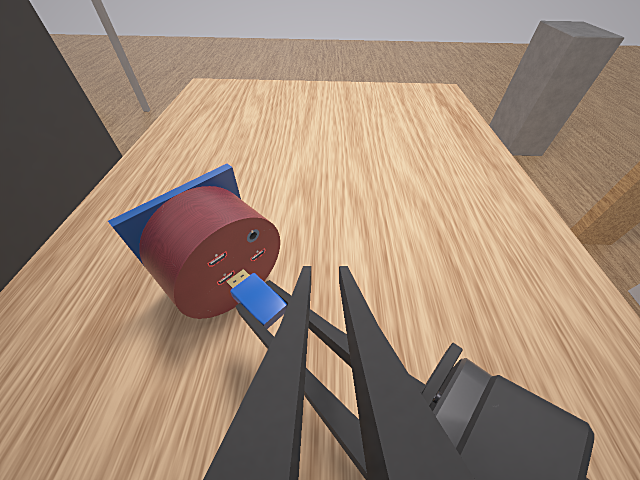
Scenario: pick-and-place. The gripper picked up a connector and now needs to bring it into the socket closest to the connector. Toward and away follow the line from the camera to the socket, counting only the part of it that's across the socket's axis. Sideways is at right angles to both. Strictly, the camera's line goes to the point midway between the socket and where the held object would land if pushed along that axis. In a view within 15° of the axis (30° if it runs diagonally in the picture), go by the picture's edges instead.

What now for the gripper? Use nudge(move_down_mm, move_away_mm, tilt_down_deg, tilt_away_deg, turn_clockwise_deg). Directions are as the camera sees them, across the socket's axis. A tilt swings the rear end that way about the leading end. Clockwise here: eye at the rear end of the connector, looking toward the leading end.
nudge(-0.1, 0.0, 0, 0, 0)

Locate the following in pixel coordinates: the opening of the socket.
(218, 259)

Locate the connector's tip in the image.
(235, 276)

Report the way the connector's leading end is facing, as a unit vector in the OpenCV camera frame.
[-0.73, -0.52, 0.45]

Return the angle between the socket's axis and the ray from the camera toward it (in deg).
51°

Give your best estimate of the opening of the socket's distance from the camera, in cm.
21.4 cm

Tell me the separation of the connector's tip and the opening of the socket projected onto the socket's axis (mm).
21.6 mm

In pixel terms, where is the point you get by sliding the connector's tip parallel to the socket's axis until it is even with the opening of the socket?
(217, 259)

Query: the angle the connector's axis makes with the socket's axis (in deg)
0°
